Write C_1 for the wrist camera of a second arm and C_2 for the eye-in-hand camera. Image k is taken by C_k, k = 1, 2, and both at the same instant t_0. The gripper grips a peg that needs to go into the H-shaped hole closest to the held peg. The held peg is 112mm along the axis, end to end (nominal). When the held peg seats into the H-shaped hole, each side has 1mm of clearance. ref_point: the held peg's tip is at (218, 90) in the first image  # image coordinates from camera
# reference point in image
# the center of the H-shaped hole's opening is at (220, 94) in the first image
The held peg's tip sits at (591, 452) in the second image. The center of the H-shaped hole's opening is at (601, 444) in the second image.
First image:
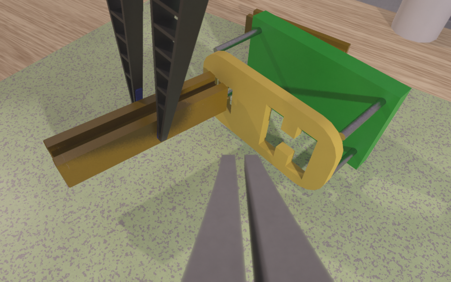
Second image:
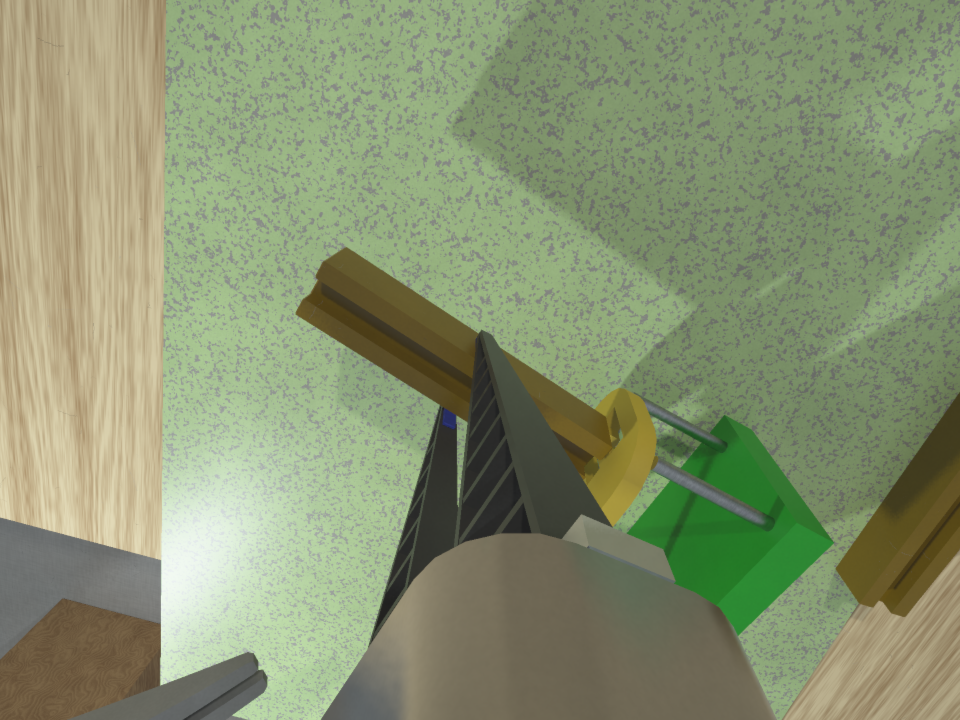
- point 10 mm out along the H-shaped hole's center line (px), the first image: (210, 100)
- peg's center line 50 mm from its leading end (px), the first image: (155, 119)
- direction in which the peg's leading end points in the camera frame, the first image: [0.79, -0.43, 0.43]
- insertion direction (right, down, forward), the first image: [0.73, -0.49, 0.47]
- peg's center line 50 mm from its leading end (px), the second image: (475, 378)
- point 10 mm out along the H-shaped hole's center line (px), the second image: (577, 432)
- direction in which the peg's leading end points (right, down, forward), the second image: [0.83, 0.54, 0.14]
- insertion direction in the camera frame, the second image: [0.88, 0.47, 0.10]
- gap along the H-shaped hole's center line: 4 mm
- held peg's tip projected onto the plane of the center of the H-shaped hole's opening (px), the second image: (600, 457)
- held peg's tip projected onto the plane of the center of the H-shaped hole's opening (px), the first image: (222, 88)
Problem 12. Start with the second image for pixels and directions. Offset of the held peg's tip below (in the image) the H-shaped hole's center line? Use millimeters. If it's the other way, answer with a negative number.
4
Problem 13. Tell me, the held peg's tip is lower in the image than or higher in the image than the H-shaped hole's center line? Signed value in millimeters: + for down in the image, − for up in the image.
4
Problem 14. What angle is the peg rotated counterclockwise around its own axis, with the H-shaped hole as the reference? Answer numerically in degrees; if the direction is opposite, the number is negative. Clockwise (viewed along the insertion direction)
-1
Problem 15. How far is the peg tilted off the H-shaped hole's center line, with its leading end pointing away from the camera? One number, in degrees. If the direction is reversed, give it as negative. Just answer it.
2
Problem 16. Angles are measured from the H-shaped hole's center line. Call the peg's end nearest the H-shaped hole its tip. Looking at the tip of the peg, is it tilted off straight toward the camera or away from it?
Away
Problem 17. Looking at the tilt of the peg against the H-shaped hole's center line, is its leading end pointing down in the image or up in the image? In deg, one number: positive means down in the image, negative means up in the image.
5
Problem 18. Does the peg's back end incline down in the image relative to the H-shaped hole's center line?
no
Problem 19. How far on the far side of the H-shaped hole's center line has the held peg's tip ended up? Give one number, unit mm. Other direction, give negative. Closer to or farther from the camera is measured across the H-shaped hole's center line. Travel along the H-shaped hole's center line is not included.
-5
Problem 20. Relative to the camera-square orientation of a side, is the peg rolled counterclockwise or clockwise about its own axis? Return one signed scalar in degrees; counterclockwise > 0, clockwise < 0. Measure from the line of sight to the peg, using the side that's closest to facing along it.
-24
